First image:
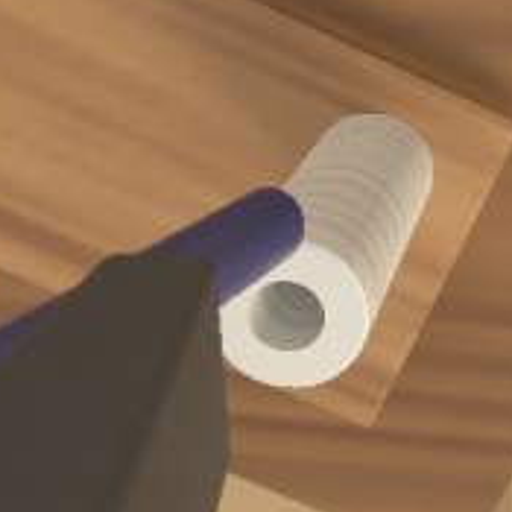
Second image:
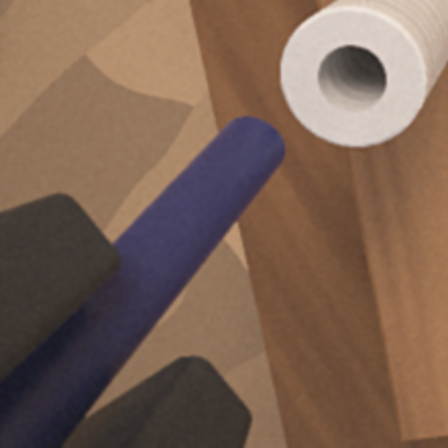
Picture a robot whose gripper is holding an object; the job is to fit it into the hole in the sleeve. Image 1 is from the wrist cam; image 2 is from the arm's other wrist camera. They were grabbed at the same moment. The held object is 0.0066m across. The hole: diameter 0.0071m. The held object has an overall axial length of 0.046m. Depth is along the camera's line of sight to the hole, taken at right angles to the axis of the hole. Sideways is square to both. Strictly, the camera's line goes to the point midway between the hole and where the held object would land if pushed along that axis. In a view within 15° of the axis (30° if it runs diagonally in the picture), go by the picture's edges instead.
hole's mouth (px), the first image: (286, 316)
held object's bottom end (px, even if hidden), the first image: (272, 223)
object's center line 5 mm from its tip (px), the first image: (242, 241)
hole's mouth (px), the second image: (352, 78)
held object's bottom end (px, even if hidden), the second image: (257, 140)
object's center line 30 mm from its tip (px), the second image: (26, 407)
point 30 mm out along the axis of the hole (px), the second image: (218, 222)
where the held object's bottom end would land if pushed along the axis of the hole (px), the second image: (267, 131)
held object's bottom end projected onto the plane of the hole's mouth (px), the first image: (283, 208)
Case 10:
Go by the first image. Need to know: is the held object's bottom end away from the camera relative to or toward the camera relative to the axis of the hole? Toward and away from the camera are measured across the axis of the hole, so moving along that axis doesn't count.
toward
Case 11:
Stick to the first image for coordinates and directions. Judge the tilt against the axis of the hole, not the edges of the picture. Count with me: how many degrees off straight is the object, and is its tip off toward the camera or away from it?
6.4 degrees, away from the camera.
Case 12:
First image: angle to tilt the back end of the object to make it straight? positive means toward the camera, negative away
-6.4°
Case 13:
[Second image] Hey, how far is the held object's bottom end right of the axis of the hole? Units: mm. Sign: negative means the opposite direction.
-9.1
